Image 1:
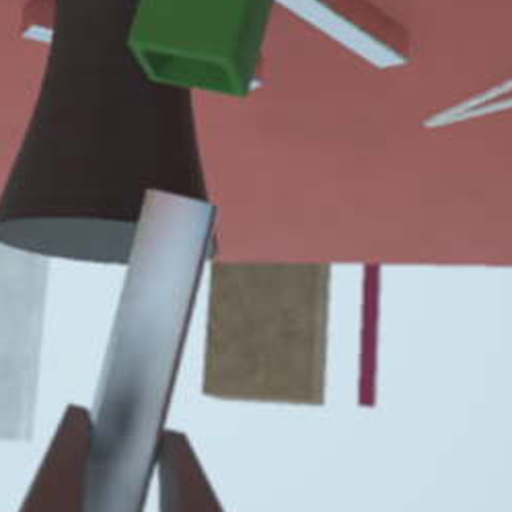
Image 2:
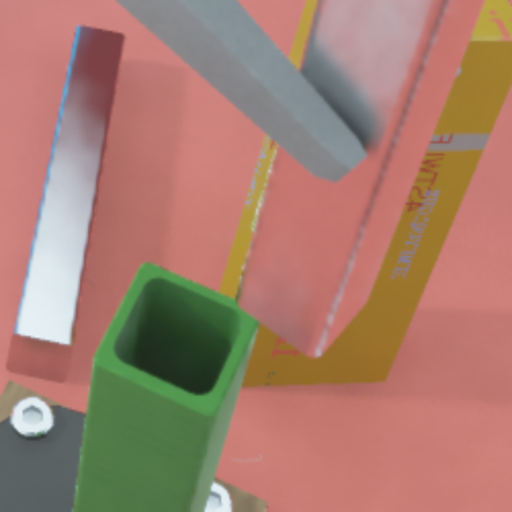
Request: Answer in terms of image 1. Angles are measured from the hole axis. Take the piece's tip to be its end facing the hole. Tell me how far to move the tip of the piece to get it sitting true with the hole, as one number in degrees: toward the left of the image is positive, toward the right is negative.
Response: -2°
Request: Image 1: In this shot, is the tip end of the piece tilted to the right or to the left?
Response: It's tilted to the left.
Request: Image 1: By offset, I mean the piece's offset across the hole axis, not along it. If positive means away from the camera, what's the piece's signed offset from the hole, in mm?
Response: +11.5 mm
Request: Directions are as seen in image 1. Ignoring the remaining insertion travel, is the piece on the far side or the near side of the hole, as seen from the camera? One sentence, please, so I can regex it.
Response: It is on the far side.
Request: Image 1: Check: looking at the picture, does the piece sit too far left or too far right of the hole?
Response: Too far right
